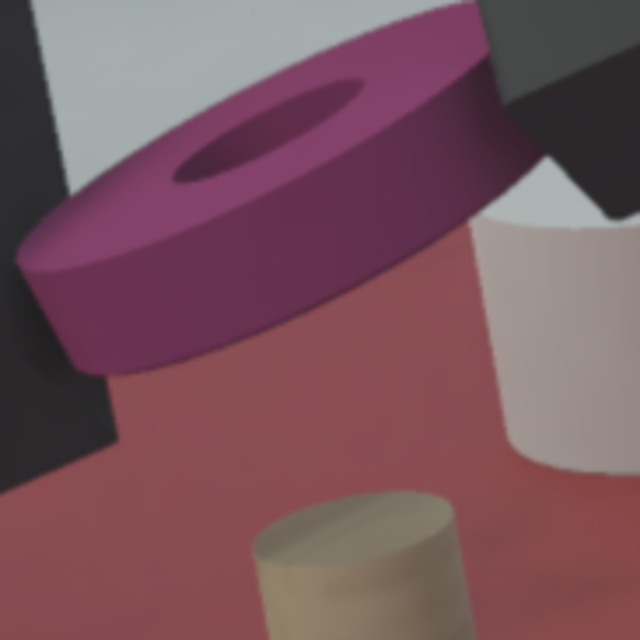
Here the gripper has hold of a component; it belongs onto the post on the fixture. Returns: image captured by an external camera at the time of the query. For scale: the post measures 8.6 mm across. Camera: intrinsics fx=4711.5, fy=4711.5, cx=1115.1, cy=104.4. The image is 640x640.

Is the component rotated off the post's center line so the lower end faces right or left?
right
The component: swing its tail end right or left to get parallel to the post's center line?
right
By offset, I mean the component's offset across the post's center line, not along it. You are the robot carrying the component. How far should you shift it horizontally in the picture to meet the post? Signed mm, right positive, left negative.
-1 mm
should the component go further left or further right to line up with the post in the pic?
further left
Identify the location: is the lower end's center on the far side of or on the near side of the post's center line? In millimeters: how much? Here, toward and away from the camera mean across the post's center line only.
far side, 4 mm
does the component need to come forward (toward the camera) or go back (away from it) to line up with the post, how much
forward, 4 mm
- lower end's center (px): (325, 236)
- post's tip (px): (353, 528)
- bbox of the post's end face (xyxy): [253, 491, 453, 566]
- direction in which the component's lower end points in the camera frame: [0.42, 0.87, 0.26]
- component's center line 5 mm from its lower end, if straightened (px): (304, 125)
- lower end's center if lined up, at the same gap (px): (304, 268)
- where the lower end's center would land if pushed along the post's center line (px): (372, 492)
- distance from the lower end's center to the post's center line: 4 mm
